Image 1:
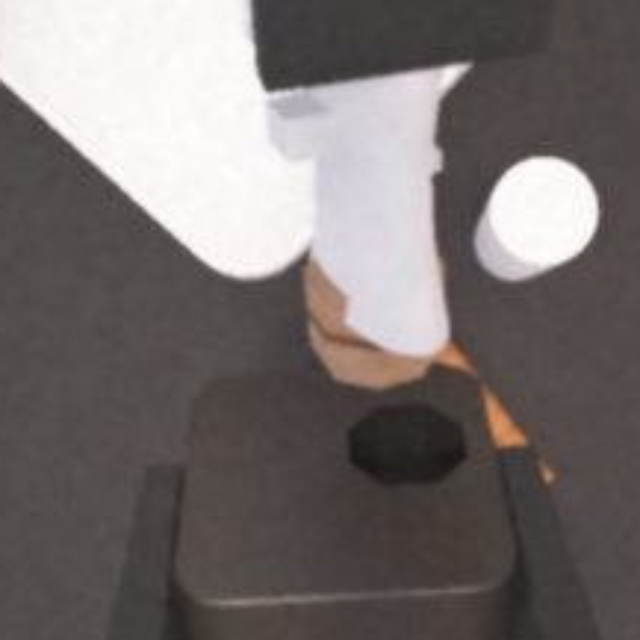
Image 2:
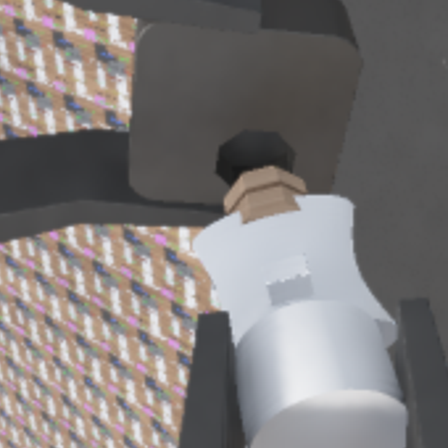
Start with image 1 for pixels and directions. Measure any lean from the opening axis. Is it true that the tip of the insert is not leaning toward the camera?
No

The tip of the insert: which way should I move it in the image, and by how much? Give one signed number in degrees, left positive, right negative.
2°

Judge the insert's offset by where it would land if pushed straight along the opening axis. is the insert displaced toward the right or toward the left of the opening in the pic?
toward the left
